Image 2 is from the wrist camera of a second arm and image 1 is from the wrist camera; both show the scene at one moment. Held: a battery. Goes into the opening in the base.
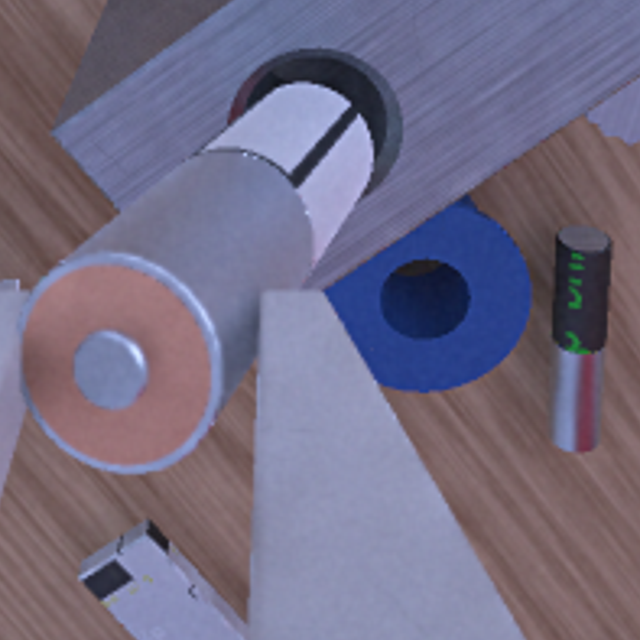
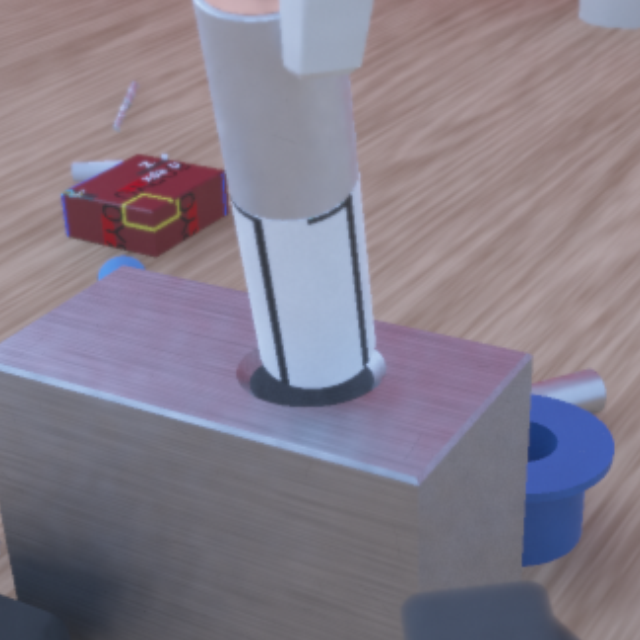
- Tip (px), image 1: (306, 150)
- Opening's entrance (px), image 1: (315, 130)
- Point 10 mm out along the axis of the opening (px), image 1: (317, 164)
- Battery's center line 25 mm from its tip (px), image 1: (253, 209)
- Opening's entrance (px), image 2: (311, 369)
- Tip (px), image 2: (317, 347)
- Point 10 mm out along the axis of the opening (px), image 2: (308, 313)
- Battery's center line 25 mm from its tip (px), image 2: (300, 226)
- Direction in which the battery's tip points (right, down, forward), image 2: [0.12, 0.65, 0.75]
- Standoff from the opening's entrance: 4 mm
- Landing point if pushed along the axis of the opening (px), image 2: (318, 371)
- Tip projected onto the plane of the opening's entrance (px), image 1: (305, 135)
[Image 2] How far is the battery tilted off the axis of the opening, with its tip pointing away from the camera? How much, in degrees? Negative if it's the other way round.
17.9
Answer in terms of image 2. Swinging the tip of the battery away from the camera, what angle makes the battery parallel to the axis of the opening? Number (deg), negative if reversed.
-17.9
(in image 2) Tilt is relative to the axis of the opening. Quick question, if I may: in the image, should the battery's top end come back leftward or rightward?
It should come back 4.2° rightward.
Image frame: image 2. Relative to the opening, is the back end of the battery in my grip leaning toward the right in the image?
No
